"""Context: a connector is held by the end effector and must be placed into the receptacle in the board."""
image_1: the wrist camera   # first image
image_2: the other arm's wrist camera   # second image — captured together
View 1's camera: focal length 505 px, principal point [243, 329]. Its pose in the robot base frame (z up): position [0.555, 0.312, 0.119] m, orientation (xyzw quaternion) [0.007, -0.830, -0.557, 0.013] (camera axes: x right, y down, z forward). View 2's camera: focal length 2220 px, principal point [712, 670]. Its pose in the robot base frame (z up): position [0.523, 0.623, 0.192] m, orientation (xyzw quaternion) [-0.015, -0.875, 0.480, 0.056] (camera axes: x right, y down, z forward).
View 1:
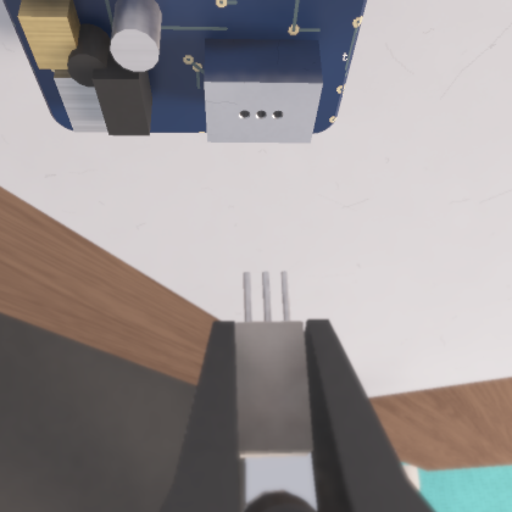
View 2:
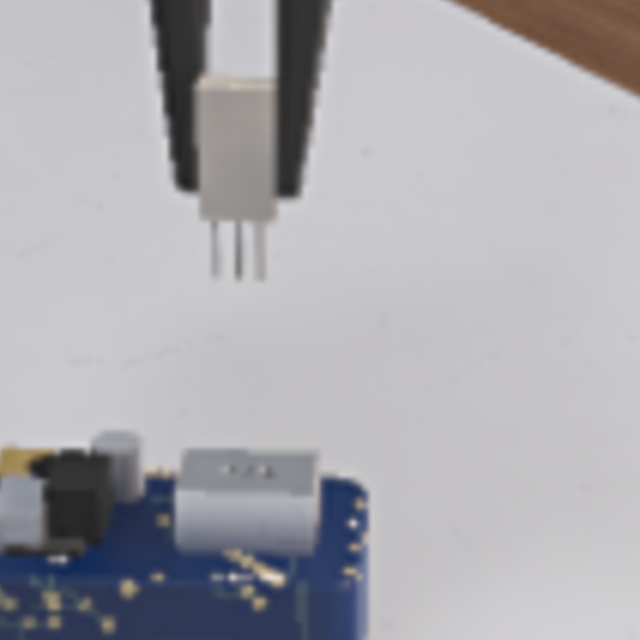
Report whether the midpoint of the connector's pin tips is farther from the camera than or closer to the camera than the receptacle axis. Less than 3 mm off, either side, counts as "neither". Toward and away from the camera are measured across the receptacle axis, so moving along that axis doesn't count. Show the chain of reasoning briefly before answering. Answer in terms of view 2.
View 2: leading end at [240, 278], receptacle at [248, 471]
View 1: leading end at [265, 272], receptacle at [261, 114]
Let g be the gap along the axis, d the offset away from view 2's camera, and s the offset to the right in view 2
s ≈ -0.2 mm
In view 2 it looks 23.1 mm out along the axis: 0.89 g + 0.46 d = 23.1
In view 1 it looks 19.7 mm out along the axis: 0.7 g - 0.71 d - 0.02 s = 19.7
Solving: g = 26.7 mm, d = -1.4 mm
Answer: neither

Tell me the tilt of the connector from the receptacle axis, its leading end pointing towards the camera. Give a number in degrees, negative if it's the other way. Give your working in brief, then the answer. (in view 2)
If it were straight, the connector would be seen about 67° from end-on
It's seen about 67° from end-on
Its back end leans 67 - 67 = 0°
Answer: 0

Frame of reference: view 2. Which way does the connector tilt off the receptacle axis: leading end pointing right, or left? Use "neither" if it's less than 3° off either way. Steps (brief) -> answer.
Leading end at [240, 278]
20 mm back along its center line: [237, 116]
If it were straight, that would be at [234, 115]
The difference has a component of 2.4 px right
At about 8.95 px/mm, that's 2.4 / 8.95 = 0.3 mm
Its back end leans asin(0.3 / 20) = 1° that way, so its leading end points left
Answer: neither

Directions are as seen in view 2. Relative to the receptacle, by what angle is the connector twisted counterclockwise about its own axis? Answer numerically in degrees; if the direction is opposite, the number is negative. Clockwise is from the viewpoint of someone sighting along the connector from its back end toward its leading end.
1

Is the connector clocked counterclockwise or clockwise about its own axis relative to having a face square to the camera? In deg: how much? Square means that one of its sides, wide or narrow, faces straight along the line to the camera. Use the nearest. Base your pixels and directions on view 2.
Can't tell exactly from this view: somewhere between 44° clockwise and 10° counterclockwise. A closer look or another angle would help.
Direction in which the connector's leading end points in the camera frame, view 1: [-0.03, -0.93, 0.37]
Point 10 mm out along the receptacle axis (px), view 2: [245, 400]
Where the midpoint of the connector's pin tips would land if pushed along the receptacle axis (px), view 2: [246, 475]
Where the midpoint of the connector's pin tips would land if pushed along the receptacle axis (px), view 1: [260, 120]
